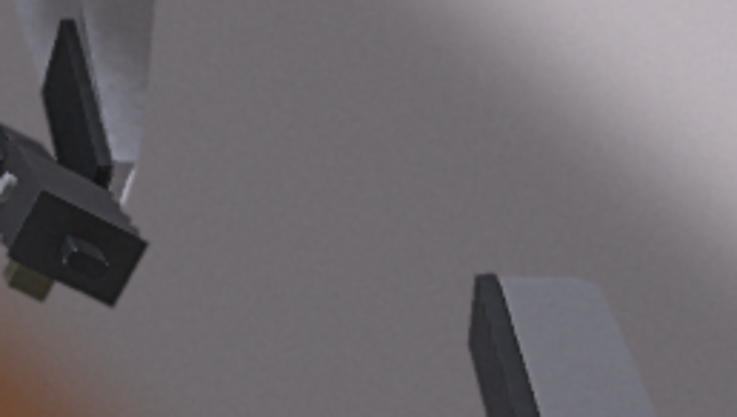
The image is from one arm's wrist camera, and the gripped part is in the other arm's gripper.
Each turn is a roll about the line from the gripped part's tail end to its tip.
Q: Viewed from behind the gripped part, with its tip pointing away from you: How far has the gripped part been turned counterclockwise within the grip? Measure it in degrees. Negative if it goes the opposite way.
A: 22.3

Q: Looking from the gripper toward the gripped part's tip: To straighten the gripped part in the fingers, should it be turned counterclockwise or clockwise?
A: Clockwise

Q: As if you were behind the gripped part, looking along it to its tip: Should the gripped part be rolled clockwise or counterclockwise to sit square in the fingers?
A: Clockwise
